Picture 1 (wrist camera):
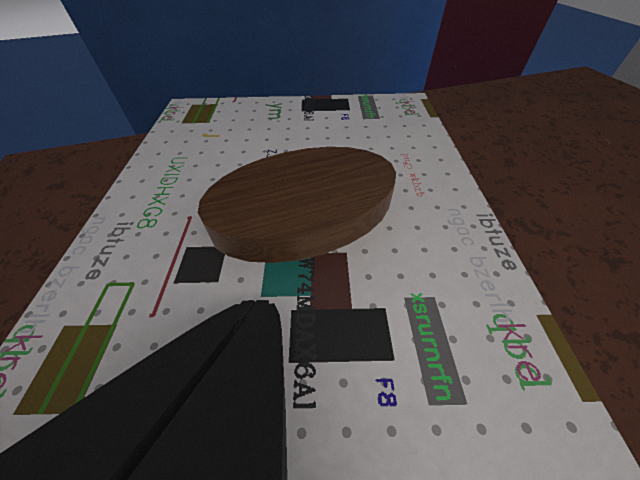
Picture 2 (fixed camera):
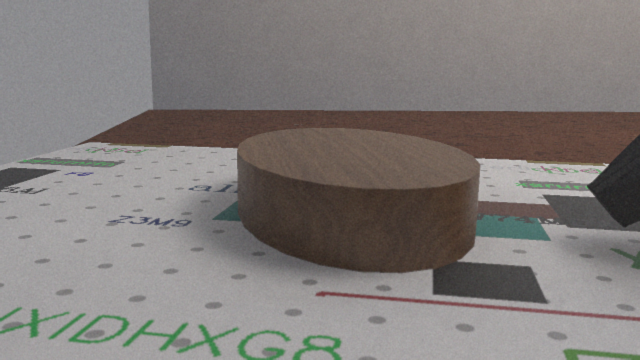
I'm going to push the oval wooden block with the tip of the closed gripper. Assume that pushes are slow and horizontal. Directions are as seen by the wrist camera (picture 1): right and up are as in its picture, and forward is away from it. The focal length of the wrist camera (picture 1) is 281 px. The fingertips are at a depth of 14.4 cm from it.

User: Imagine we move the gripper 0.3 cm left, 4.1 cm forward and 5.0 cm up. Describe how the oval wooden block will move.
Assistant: It slides, and turns clockwise by about 15° (seen from above).

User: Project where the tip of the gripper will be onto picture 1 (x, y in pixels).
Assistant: (265, 220)

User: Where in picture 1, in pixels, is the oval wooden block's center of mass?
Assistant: (303, 198)
